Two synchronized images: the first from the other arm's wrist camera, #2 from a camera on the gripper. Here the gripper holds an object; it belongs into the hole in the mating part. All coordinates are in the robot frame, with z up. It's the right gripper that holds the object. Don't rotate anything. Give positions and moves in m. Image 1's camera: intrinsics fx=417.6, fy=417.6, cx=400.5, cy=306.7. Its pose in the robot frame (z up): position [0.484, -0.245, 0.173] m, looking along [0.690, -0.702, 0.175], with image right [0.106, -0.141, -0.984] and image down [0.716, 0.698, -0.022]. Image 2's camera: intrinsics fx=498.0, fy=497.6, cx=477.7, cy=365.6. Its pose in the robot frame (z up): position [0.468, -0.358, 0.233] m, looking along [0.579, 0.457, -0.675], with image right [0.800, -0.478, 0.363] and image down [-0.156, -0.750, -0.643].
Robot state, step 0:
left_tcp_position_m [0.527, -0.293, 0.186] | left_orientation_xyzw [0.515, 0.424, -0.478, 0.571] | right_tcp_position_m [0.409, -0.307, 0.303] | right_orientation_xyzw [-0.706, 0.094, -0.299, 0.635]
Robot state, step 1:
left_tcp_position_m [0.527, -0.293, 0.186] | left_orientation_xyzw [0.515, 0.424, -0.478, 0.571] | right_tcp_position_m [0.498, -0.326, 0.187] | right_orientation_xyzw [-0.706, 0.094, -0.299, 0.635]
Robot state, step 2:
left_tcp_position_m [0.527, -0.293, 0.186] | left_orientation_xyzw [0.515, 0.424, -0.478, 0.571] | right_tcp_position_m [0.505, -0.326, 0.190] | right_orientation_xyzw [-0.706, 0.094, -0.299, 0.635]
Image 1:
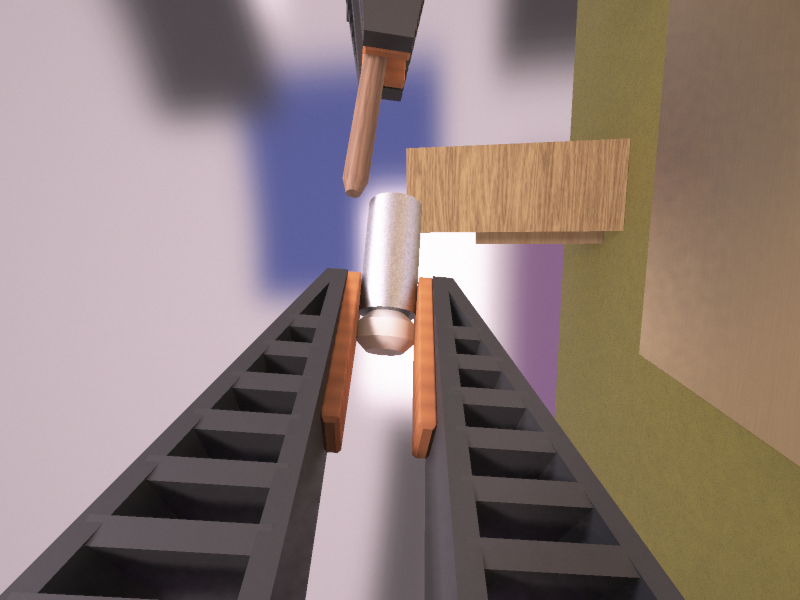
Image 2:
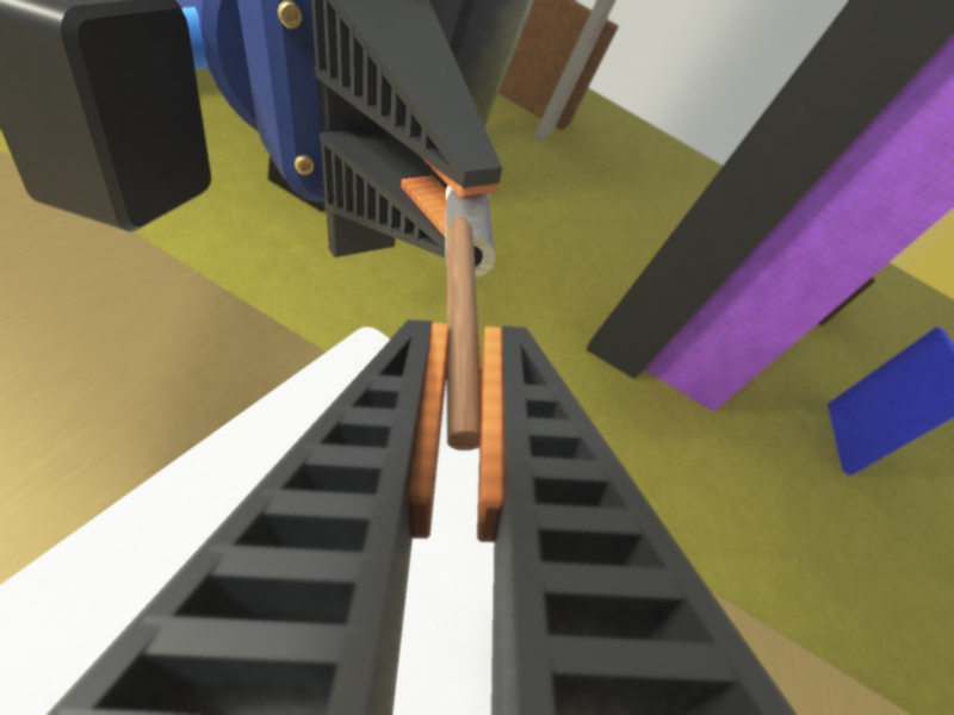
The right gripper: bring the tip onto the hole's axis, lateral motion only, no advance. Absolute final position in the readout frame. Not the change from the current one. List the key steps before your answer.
Now at [0.505, -0.326, 0.190]
Move by [0.004, -0.002, -0.006]
x: 0.505 + 0.004 = 0.509
y: -0.326 - 0.002 = -0.328
z: 0.190 - 0.006 = 0.184
=> [0.509, -0.328, 0.184]

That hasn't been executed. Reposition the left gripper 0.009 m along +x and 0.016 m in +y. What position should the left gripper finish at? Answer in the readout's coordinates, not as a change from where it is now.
[0.536, -0.277, 0.186]

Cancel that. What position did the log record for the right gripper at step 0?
[0.409, -0.307, 0.303]
